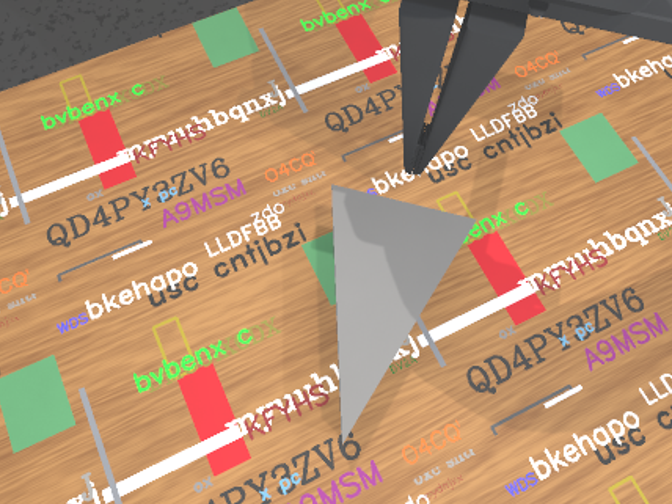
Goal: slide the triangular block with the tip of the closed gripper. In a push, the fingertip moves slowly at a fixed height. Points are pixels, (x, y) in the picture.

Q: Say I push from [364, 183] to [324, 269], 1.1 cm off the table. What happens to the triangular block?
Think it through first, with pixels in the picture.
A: In the picture, it goes mostly down.
The center of mass is at [379, 289]. Projected to the push's height, it's at [377, 295].
The push's line passes left of the center of mass.
Pushing down, left of the center of mass, turns it counterclockwise.
Answer: It slides, and turns counterclockwise by about 30° (seen from above).
